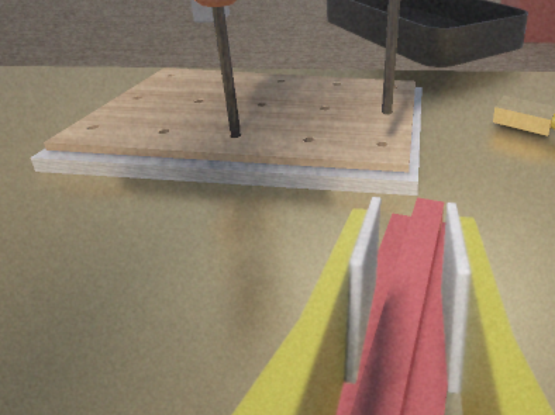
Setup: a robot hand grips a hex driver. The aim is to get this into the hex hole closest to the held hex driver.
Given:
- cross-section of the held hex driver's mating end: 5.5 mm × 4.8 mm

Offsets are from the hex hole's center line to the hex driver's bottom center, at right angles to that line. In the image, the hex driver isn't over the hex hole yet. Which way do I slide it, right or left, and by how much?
Left, 2.1 mm

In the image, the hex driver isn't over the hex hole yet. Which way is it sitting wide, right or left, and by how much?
Right, 2.1 mm

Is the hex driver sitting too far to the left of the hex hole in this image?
No

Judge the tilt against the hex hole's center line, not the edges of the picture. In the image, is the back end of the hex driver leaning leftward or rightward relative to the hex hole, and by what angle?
Rightward, 2.4°

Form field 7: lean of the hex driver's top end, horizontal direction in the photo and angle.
Right, 2.4°

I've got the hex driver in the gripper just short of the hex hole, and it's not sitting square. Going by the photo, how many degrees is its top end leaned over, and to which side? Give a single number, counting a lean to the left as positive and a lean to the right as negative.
-2.4°
